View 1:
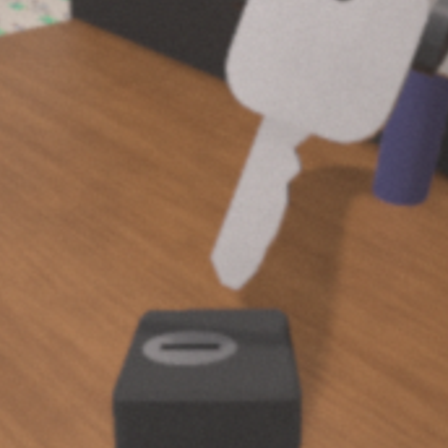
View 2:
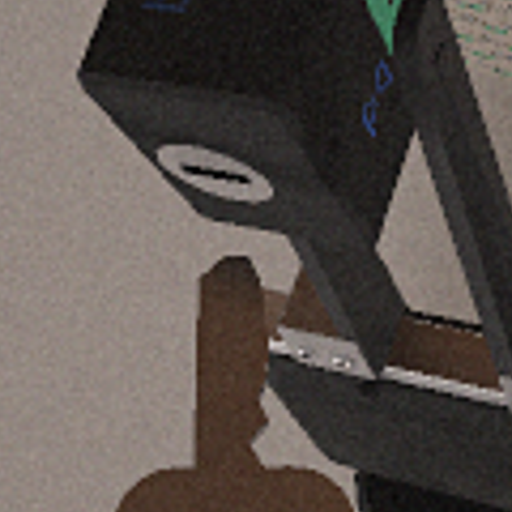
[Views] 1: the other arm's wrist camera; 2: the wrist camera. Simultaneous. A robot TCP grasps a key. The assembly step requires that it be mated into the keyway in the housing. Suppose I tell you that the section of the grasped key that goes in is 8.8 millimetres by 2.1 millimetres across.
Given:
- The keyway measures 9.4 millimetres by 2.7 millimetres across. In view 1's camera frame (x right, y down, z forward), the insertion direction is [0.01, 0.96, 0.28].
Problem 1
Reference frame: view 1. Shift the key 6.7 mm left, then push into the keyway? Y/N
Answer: No. Tilt the key's rear end 22° left and 4° toward the camera, pivoting on its tip. Roll it 18° counterclockwise, as seen from its rear end. Then make that move, and slide it straight in.
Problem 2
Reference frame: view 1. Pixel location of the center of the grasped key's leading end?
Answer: [231, 286]
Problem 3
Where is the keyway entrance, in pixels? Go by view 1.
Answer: [189, 347]
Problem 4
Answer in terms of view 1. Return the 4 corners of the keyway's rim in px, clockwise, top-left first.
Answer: [160, 344], [219, 344], [219, 350], [159, 350]
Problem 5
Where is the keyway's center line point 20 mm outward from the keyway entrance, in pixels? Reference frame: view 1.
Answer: [186, 223]
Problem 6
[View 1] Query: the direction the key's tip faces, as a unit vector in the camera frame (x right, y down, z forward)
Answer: [-0.35, 0.92, 0.19]
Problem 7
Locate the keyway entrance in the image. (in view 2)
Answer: [214, 173]
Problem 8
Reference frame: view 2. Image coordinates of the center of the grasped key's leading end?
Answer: [237, 259]
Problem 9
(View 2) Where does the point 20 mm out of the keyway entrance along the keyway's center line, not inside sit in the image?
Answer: [158, 326]
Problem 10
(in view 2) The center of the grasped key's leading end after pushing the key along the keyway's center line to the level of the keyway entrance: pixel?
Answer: [264, 182]
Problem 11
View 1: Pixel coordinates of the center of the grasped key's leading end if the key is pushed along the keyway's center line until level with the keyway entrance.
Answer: [232, 347]
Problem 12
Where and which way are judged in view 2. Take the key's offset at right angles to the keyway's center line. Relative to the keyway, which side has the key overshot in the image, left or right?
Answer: Right
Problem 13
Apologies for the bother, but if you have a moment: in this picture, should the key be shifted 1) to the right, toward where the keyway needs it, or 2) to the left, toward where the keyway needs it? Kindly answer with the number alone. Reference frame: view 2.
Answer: 2
